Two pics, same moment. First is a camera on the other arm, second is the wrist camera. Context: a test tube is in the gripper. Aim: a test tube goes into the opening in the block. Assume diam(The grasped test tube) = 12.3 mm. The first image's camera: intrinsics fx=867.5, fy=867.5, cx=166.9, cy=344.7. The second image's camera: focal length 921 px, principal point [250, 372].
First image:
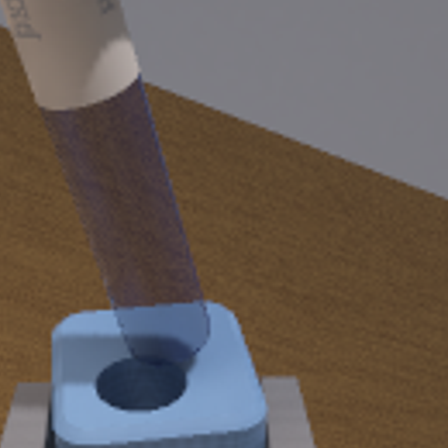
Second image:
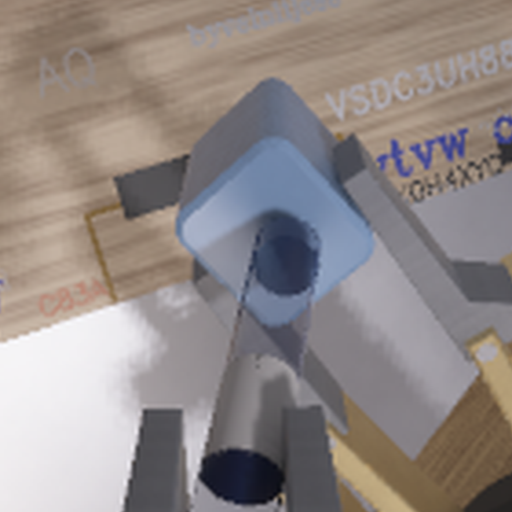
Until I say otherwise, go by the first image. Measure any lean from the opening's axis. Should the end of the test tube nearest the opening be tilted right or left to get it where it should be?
left
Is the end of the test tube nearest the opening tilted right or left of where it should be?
right
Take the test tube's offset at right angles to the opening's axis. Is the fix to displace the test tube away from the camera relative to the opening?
No
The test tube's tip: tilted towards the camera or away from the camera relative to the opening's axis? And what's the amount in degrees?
Away, 4 degrees
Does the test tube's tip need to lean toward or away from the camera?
It needs to lean toward the camera.
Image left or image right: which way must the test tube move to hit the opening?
Image left
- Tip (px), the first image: [170, 340]
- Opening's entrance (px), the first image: [141, 382]
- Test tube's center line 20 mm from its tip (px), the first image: [132, 223]
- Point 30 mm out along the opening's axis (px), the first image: [129, 184]
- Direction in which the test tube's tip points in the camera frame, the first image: [0.25, 0.75, 0.61]
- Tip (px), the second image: [288, 241]
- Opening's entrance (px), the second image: [286, 266]
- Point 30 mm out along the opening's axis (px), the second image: [289, 342]
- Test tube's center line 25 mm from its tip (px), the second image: [271, 326]
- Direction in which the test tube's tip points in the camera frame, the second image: [0.15, -0.67, 0.73]
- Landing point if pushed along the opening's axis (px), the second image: [288, 234]
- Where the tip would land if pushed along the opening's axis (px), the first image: [171, 360]
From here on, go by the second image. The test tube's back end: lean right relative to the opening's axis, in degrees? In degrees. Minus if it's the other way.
-8
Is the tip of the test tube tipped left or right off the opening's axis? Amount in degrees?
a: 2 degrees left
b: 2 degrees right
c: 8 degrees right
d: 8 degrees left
c
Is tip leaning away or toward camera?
toward
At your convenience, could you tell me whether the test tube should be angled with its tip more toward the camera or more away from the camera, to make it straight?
Away
